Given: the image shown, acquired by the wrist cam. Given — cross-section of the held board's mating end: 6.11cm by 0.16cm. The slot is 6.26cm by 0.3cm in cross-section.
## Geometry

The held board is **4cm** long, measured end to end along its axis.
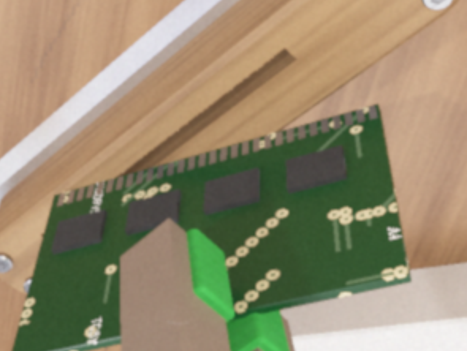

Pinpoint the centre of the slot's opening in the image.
(156, 155)

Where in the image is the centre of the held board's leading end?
(207, 154)

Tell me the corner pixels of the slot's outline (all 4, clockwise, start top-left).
(39, 235), (284, 47), (296, 59), (51, 243)

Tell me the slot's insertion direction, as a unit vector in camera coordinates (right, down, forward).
[0.12, -0.60, 0.79]

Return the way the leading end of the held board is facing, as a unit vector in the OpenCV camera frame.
[0.12, -0.60, 0.79]

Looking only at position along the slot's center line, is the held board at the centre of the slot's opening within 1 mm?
yes

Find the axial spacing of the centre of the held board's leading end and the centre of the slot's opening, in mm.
0

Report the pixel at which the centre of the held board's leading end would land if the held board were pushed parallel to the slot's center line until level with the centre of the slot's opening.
(207, 154)

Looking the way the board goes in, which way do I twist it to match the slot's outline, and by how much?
Counterclockwise, 22.5°

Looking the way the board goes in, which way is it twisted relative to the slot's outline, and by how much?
Clockwise, 22.5°

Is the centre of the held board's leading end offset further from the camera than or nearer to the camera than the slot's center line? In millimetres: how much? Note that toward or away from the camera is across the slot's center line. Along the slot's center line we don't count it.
2 mm nearer

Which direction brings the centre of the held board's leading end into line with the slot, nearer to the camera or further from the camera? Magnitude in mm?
2 mm further

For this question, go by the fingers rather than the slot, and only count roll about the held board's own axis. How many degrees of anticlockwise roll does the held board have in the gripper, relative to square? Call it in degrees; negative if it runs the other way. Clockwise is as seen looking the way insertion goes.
-20.4
